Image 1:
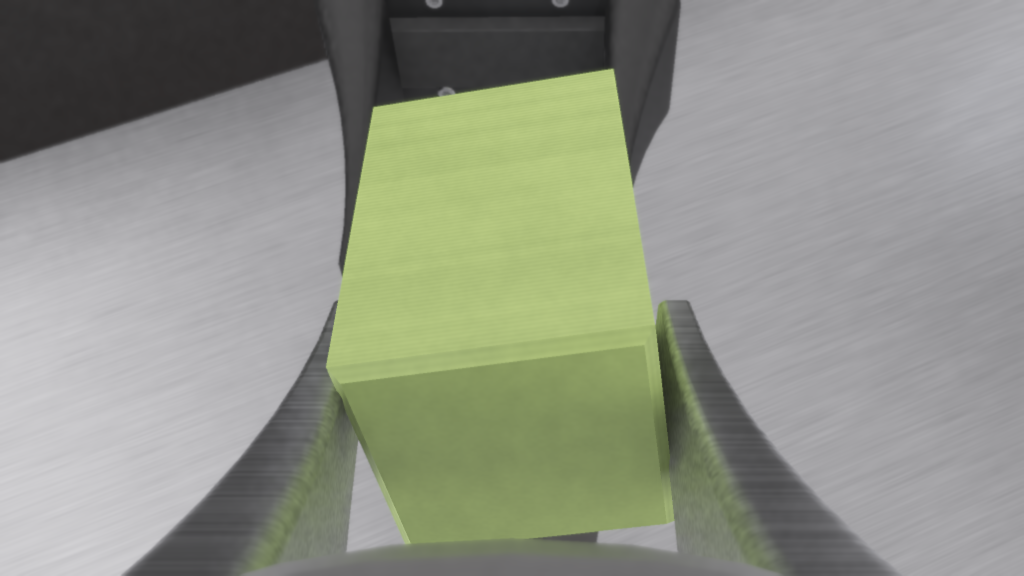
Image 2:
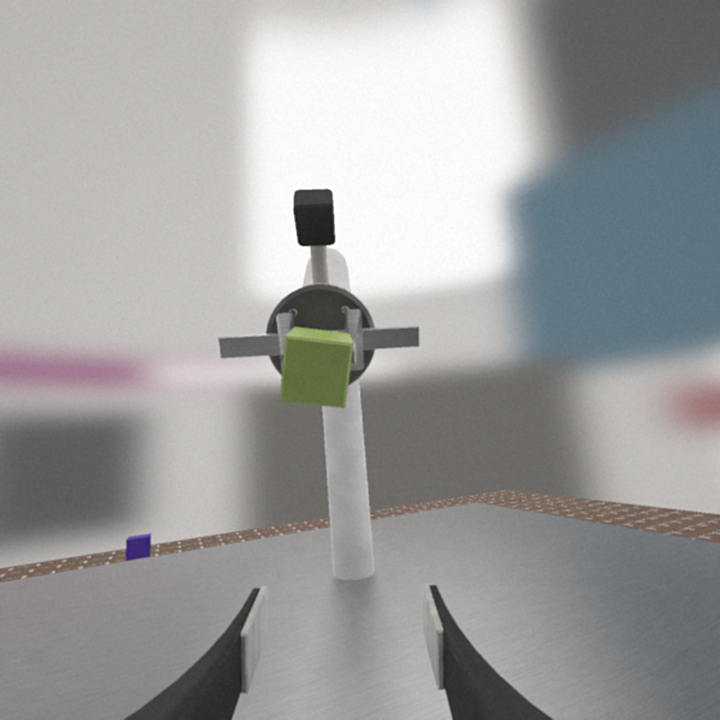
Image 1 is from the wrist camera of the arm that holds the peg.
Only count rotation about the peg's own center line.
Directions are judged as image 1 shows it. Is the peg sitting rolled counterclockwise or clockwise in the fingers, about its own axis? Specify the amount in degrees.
Counterclockwise, 10 degrees
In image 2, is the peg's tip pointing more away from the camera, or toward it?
Toward
